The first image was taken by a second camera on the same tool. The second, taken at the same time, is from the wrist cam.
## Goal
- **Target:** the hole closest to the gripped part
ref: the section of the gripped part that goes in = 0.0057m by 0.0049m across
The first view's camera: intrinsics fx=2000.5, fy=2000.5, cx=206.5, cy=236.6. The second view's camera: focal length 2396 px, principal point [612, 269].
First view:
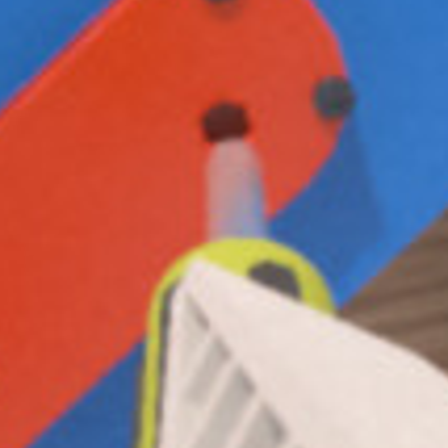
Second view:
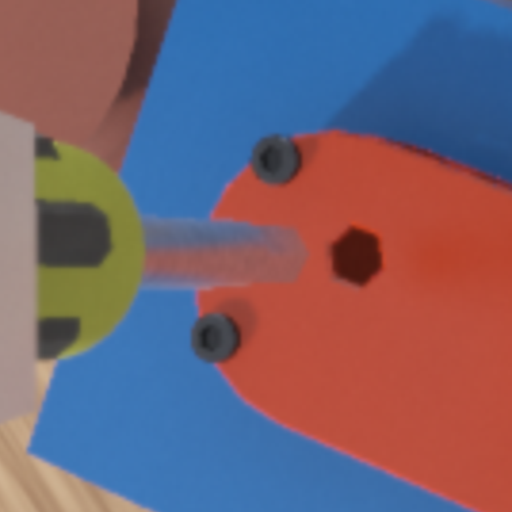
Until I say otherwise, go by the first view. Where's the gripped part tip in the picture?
[233, 162]
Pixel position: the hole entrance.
[226, 127]
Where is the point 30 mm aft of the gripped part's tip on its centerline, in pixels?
[238, 261]
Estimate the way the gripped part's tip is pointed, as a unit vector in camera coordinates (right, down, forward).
[0.00, -0.34, 0.94]
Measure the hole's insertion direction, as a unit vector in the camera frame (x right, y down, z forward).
[-0.06, -0.26, 0.96]
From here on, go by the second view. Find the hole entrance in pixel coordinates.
[354, 255]
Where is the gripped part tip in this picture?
[281, 254]
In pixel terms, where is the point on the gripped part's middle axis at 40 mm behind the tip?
[79, 251]
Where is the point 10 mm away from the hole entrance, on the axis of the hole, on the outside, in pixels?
[307, 253]
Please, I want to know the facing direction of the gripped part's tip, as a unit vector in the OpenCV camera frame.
[0.24, 0.00, 0.97]
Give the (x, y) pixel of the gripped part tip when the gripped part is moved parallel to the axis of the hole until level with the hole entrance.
[359, 258]
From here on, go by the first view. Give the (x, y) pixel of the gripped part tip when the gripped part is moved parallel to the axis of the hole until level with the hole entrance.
[222, 130]
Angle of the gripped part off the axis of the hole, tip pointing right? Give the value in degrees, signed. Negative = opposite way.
3
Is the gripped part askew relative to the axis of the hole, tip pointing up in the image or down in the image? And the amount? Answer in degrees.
up, 5 degrees
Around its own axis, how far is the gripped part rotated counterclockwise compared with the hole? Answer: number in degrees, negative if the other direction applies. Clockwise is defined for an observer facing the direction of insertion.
21
